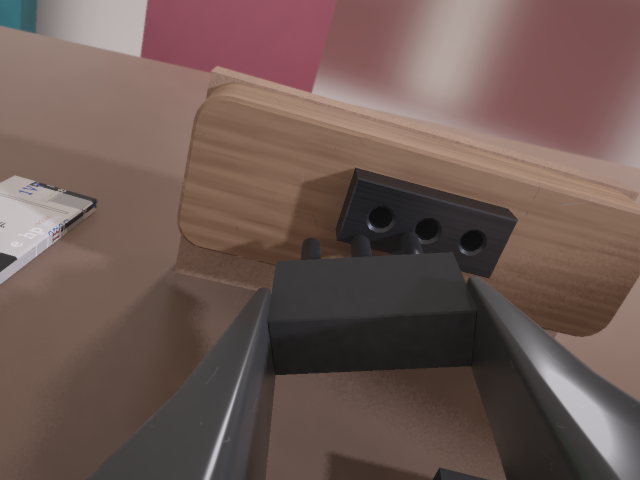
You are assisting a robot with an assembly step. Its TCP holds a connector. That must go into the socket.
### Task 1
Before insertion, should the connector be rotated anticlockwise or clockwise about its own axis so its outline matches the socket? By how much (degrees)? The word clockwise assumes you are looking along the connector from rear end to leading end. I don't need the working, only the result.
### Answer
clockwise, 19 deg

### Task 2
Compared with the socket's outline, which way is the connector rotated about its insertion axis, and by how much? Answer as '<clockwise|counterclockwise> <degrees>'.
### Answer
counterclockwise 19

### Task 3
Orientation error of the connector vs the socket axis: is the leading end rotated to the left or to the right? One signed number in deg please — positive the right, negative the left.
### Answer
2

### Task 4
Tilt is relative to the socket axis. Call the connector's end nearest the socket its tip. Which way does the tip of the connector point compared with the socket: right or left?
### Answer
Right

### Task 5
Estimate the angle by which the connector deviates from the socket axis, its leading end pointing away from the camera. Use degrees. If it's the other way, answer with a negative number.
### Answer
-2

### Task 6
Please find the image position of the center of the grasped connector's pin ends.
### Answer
(360, 243)

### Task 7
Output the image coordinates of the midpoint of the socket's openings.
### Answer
(427, 231)

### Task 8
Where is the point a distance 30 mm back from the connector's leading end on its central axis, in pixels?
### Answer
(369, 319)

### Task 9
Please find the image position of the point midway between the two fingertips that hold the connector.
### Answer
(368, 313)

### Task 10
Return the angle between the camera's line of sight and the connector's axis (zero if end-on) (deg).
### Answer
30 deg

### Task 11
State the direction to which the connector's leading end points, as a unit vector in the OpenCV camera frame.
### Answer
[0.00, -0.48, 0.88]

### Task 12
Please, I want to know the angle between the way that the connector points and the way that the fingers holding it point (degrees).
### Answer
0 deg

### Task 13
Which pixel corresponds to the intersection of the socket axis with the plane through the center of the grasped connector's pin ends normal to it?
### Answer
(427, 232)

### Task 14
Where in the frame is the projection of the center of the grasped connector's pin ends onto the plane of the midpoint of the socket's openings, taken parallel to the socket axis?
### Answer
(359, 242)

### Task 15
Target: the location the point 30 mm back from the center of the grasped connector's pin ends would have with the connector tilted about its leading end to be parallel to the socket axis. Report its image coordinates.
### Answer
(373, 313)
